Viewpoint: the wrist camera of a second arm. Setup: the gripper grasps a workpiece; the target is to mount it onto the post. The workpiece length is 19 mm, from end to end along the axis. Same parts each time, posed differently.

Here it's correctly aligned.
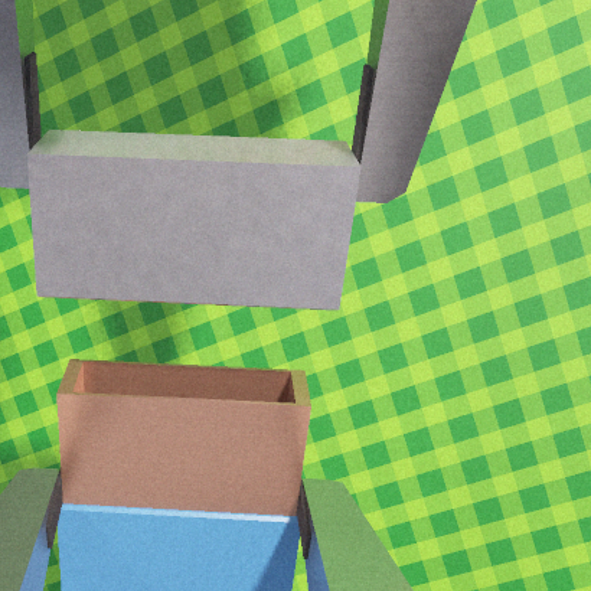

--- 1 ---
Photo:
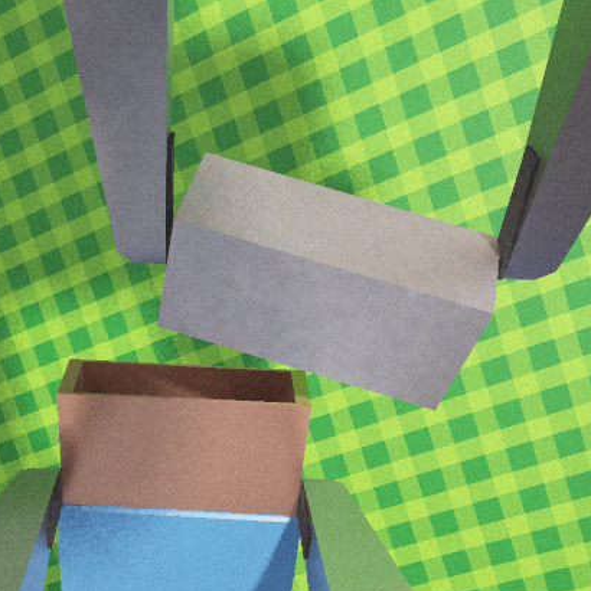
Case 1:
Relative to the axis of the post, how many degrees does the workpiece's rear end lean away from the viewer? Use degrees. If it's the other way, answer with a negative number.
-20
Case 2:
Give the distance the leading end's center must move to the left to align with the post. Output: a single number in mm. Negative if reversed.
18
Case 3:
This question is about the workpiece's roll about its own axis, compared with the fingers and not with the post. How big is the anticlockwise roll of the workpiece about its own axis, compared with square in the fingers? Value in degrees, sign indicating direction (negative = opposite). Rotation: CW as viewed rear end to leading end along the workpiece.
-13
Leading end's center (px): (304, 333)
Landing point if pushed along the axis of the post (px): (297, 387)

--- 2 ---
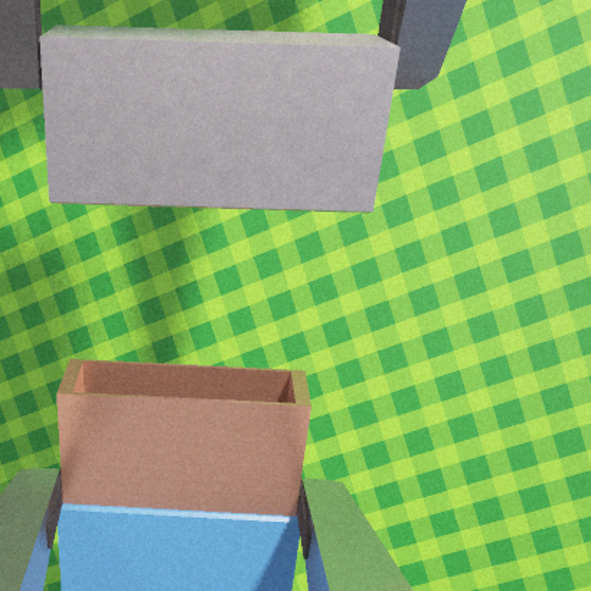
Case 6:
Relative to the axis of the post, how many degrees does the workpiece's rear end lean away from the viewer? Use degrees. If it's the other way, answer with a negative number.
0
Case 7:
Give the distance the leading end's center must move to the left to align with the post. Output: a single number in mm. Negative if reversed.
2
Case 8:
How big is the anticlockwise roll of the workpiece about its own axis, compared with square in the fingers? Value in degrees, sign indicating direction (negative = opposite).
-10
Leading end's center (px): (209, 193)
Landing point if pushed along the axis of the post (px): (199, 381)

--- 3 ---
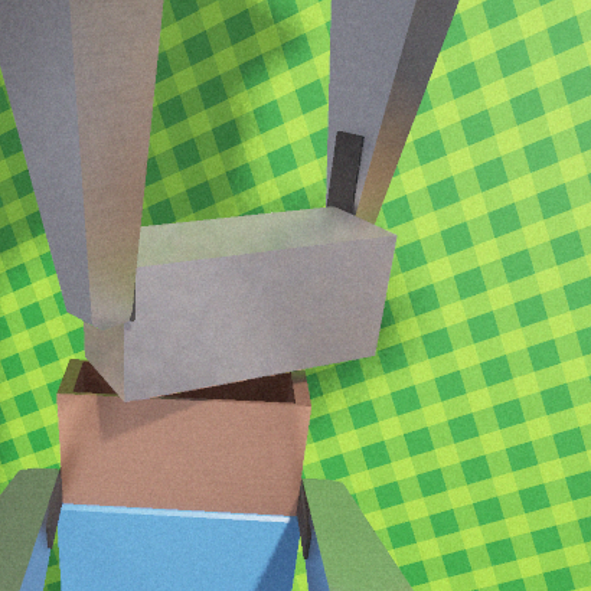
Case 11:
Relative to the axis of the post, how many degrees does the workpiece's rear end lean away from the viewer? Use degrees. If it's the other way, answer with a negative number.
0
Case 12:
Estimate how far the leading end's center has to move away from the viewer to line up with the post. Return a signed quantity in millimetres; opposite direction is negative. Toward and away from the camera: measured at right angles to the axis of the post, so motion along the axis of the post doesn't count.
0
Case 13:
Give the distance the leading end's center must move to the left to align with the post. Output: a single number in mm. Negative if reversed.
7
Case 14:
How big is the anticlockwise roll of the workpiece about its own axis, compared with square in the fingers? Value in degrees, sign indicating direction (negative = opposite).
-19
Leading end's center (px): (231, 357)
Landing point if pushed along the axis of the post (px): (229, 384)

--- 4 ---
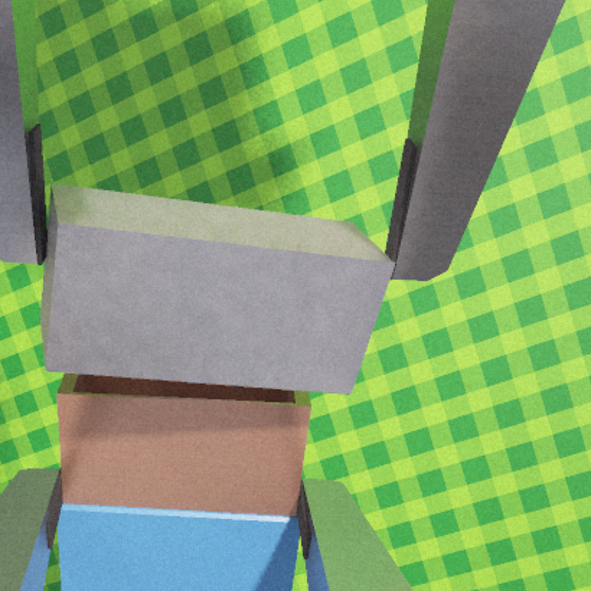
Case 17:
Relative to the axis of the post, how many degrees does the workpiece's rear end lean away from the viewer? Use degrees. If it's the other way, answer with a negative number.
0
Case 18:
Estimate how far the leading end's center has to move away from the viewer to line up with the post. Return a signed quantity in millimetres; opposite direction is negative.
12
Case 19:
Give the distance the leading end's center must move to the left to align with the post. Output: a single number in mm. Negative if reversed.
1
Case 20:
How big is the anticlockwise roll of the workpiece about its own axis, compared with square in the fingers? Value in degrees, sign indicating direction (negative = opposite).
13
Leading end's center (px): (193, 357)
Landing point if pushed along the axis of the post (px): (190, 415)

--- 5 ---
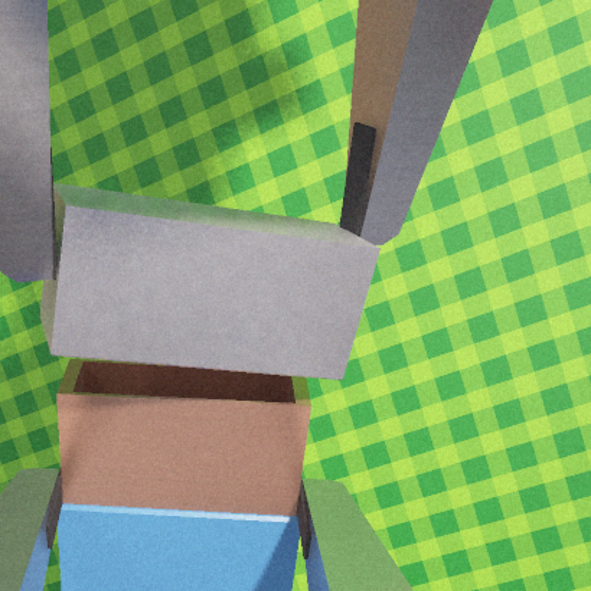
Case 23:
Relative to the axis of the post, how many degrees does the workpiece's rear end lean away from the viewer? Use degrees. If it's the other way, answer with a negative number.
6
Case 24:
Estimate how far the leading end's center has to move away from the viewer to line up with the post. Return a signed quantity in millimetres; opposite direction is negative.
7
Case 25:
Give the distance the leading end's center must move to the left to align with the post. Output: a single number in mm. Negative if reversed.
1
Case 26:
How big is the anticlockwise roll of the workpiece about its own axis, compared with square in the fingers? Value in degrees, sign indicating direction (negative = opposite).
-9
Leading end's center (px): (189, 349)
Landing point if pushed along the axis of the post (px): (187, 401)

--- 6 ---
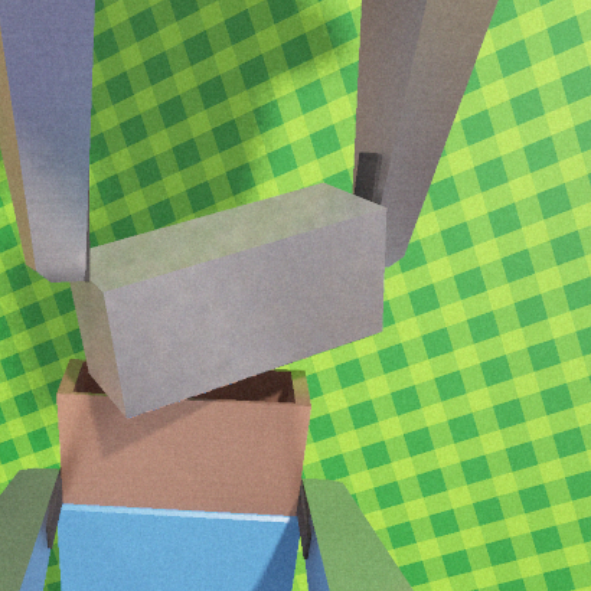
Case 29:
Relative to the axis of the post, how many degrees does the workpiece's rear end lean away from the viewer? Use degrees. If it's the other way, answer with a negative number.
-3
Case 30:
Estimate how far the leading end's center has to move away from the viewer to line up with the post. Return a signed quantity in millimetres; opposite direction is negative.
1
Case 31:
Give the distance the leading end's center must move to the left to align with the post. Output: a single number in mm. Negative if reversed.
8
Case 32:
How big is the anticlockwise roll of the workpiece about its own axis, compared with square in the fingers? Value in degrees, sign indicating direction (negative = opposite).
0
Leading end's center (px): (234, 354)
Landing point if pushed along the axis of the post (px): (232, 387)
